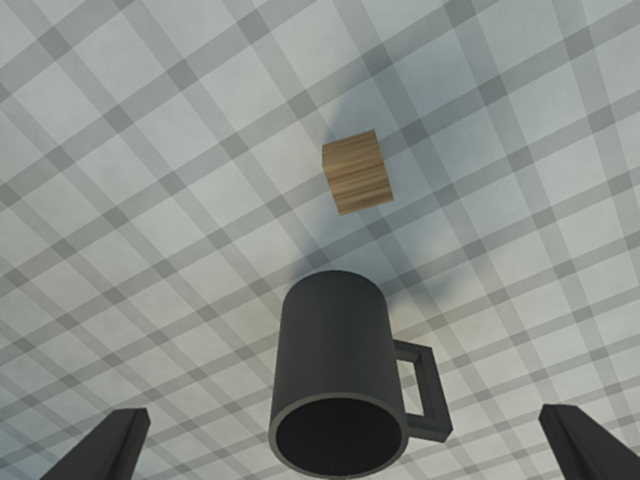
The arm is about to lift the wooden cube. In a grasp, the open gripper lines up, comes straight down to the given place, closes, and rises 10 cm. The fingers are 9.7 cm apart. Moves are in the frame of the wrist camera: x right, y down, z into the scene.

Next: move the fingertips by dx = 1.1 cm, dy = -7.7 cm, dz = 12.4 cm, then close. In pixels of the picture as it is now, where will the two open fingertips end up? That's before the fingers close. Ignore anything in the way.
[258, 173] and [449, 170]

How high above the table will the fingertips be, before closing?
1.6 cm

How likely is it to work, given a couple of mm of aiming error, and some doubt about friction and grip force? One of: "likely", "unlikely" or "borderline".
likely

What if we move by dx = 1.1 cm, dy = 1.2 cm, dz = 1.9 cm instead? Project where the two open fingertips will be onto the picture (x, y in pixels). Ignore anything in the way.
[211, 430] and [547, 427]

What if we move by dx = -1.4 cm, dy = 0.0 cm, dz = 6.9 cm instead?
[177, 350] and [423, 347]

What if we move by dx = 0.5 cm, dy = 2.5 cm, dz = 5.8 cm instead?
[217, 424] and [480, 421]

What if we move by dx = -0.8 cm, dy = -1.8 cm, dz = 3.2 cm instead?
[160, 319] and [467, 315]

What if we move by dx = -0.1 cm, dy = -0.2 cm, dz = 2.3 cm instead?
[174, 377] and [500, 373]
